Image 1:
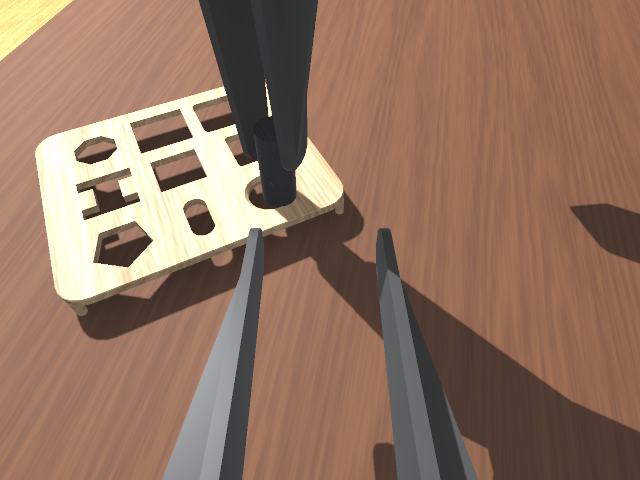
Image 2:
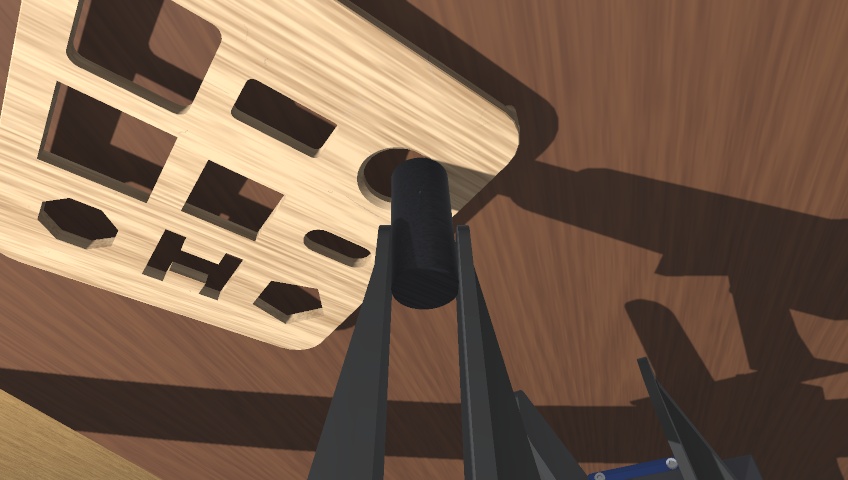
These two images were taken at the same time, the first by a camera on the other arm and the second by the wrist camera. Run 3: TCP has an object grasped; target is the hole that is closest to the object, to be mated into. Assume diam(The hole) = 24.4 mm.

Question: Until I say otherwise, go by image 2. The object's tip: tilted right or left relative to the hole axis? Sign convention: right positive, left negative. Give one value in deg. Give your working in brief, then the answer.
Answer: Tip at [419, 180]
30 mm back along its center line: [423, 245]
If it were straight, that would be at [421, 245]
The difference has a component of 2.1 px right
At about 3.35 px/mm, that's 2.1 / 3.35 = 0.6 mm
Its tail end leans asin(0.6 / 30) = 1° that way, so its tip points left
=> -1
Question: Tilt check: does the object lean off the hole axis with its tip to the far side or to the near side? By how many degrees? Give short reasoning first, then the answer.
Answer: If it were straight, the object would be seen about 40° from end-on
It's seen about 40° from end-on
Its tail end leans 40 - 40 = 0°
=> 0°
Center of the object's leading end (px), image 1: [279, 194]
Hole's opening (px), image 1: [269, 191]
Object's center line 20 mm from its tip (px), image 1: [277, 168]
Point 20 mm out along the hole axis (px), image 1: [265, 165]
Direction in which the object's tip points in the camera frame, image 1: [0.00, 0.60, 0.80]
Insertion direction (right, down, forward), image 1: [0.01, 0.60, 0.80]
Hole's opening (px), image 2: [399, 181]
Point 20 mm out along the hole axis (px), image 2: [398, 222]
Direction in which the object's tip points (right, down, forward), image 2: [-0.04, -0.73, 0.69]
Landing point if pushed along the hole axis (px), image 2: [419, 179]
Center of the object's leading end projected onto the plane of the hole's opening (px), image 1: [279, 194]
